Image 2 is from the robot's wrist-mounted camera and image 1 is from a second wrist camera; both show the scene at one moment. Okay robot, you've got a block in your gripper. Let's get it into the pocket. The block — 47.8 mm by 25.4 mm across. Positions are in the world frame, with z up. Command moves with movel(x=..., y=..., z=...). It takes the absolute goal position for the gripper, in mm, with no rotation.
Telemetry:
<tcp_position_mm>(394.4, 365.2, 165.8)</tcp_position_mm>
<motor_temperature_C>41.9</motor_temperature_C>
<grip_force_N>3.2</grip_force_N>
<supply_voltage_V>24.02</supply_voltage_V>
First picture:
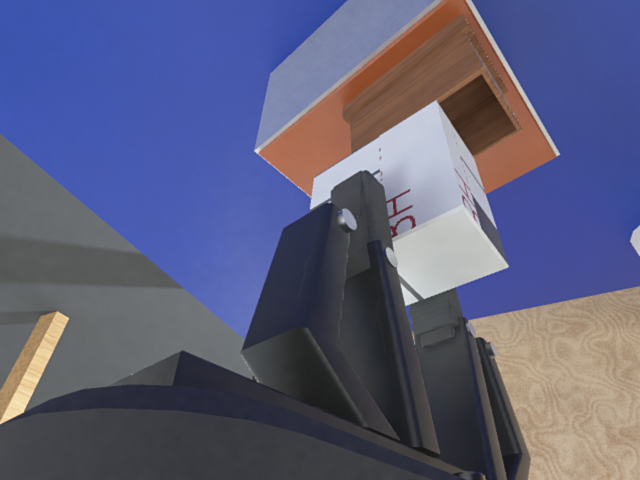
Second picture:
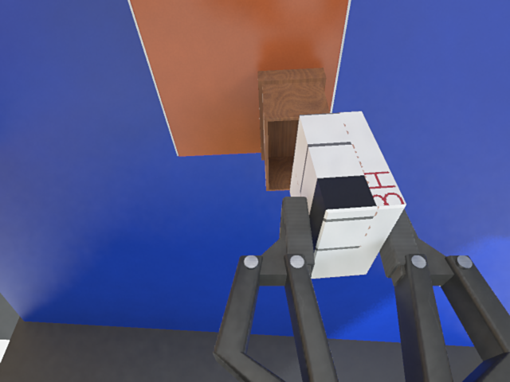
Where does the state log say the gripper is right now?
(394.4, 365.2, 165.8)
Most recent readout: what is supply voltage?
24.02 V
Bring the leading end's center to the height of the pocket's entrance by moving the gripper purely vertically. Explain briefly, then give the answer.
Now at (394.4, 365.2, 165.8)
Move by (0.0, 0.0, -11.5)
x: 394.4 + 0.0 = 394.4
y: 365.2 + 0.0 = 365.2
z: 165.8 - 11.5 = 154.3
Answer: movel(x=394.4, y=365.2, z=154.3)
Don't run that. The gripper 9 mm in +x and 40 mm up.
movel(x=403.4, y=365.2, z=205.8)
